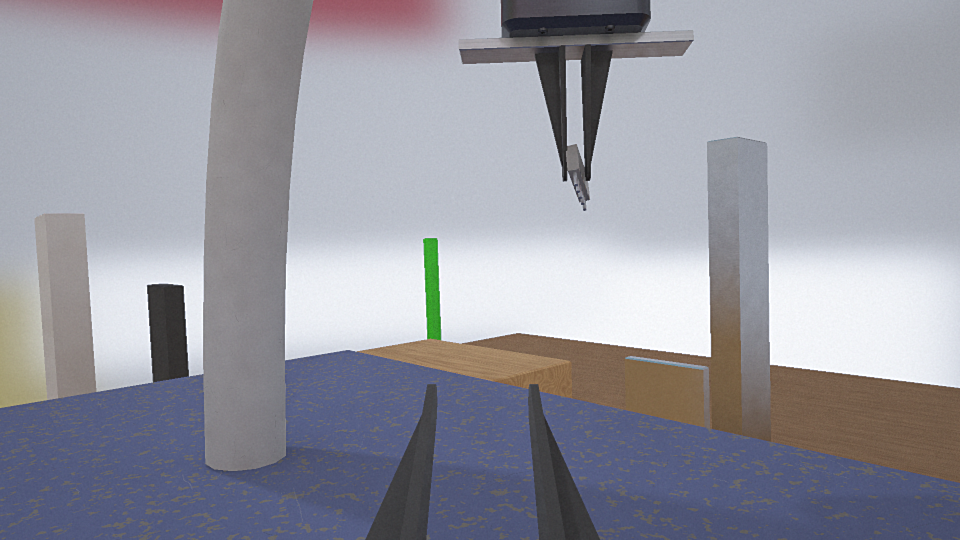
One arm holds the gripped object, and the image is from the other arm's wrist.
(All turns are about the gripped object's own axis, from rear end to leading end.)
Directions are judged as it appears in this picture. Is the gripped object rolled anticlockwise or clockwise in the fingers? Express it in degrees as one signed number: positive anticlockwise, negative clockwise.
18

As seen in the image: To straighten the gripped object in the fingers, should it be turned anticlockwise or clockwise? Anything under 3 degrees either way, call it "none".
Clockwise

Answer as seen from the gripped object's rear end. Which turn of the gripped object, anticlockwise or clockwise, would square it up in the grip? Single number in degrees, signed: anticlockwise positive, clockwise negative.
18

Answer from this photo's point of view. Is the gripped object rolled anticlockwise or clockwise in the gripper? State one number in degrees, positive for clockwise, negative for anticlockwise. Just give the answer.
-18
